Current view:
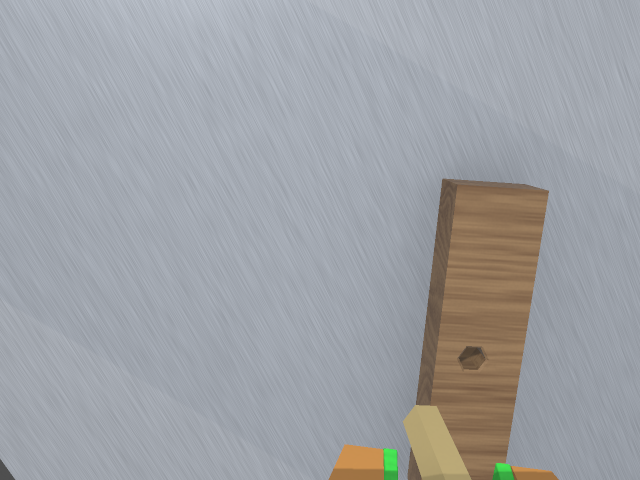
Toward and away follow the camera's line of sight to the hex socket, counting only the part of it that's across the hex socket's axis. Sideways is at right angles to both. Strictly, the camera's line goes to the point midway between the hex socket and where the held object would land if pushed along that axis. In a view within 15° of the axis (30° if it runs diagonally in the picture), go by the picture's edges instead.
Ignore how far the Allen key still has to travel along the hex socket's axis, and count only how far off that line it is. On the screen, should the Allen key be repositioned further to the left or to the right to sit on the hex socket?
It should be repositioned further to the right.
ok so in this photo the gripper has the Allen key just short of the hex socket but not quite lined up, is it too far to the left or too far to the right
too far to the left
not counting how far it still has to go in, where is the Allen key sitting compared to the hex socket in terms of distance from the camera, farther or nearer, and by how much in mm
nearer, 31.0 mm
